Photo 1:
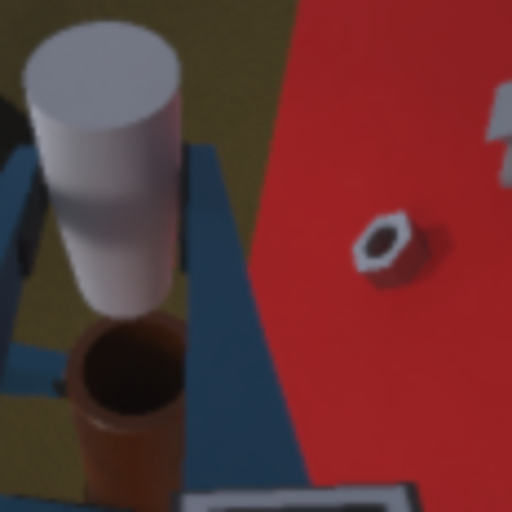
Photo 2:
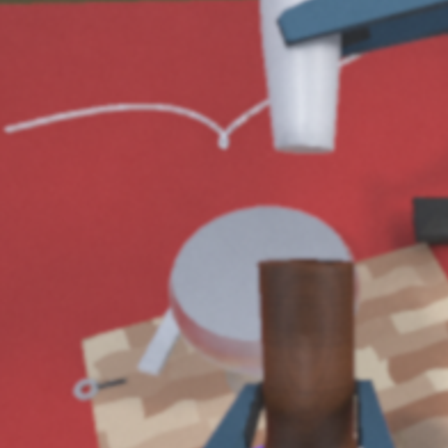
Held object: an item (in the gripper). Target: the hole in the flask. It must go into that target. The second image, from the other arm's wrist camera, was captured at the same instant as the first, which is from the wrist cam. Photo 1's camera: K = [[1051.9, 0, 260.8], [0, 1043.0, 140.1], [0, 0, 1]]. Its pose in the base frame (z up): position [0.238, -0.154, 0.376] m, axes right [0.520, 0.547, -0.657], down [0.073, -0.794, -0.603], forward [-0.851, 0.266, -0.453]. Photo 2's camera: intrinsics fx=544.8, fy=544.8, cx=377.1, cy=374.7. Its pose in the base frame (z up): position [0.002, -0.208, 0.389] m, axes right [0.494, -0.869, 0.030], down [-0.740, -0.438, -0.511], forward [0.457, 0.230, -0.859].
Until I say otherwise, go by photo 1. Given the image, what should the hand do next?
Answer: It's lined up and straight, so slide it straight in.
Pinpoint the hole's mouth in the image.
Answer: (136, 366)
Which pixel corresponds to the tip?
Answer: (126, 279)
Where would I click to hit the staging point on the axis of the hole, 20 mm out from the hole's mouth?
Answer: (129, 302)
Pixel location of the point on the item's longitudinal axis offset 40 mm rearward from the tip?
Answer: (105, 96)
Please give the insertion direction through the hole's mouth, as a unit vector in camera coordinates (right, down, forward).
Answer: [-0.03, 0.67, 0.74]
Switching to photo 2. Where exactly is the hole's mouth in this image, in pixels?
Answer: (306, 261)
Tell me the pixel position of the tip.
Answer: (304, 149)
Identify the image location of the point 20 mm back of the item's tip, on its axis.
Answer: (302, 55)
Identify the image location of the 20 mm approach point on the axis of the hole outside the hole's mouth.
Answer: (304, 177)
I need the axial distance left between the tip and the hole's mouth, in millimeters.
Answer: 26 mm
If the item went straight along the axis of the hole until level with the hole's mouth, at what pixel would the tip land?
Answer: (306, 261)
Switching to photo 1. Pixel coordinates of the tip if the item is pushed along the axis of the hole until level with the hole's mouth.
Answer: (136, 366)
